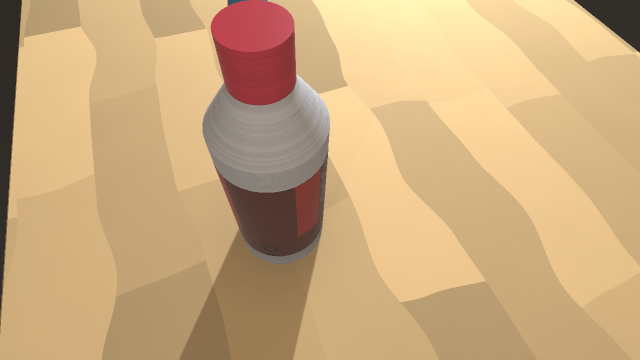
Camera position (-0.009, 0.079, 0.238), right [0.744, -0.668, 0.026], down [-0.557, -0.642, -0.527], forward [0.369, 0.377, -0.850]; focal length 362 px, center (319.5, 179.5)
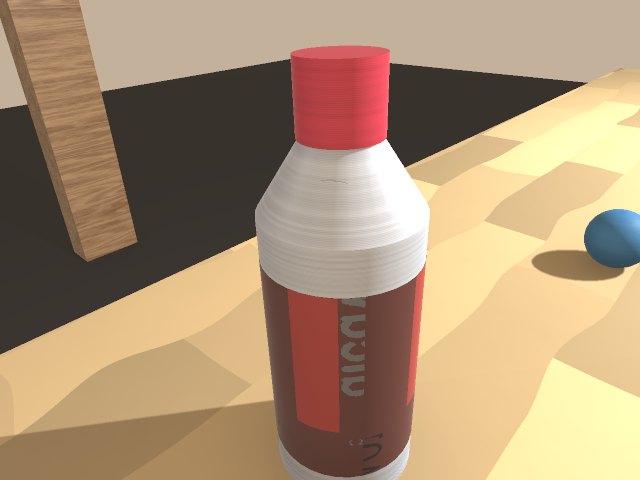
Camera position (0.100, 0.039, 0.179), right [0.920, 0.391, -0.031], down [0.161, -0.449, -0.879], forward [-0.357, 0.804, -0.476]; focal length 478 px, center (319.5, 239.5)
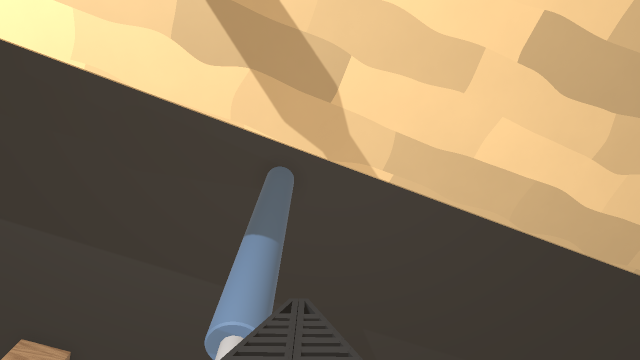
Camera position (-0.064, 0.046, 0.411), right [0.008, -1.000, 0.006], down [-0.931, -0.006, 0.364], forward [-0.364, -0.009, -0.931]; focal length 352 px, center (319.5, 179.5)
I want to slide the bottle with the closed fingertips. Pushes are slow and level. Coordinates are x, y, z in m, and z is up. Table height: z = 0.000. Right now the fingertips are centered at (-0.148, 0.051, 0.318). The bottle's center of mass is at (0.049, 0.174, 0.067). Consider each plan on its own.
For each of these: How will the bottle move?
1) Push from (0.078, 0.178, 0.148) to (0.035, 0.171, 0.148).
It starts to tip over.
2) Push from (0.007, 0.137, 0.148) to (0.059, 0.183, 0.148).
It starts to tip over.
